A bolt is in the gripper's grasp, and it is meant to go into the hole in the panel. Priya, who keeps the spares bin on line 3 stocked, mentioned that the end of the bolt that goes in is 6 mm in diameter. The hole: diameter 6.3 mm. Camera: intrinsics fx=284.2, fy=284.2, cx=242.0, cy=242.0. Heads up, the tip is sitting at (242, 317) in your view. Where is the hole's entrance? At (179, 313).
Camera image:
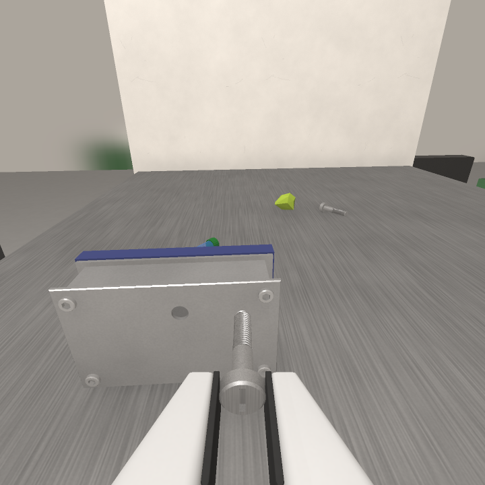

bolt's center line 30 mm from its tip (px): (242, 392)
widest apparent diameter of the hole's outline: 17 px
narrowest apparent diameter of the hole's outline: 14 px
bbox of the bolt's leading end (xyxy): [234, 310, 251, 323]
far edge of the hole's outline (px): (179, 320)
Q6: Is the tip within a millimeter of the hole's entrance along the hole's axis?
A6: no
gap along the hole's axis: 0.64 cm
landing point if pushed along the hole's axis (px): (241, 305)
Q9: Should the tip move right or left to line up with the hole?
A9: left
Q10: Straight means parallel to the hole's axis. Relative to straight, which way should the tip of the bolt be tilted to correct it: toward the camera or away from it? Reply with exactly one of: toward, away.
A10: toward
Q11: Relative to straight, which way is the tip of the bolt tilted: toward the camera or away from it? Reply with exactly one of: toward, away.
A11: away
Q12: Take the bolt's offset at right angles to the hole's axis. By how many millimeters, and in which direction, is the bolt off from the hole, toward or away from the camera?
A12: 5.0 mm toward the camera
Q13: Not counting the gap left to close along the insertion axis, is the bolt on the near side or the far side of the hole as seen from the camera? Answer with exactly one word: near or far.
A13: near
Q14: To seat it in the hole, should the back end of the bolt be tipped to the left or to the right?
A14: right
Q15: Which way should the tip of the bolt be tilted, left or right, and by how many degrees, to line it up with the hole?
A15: Left, 3 degrees
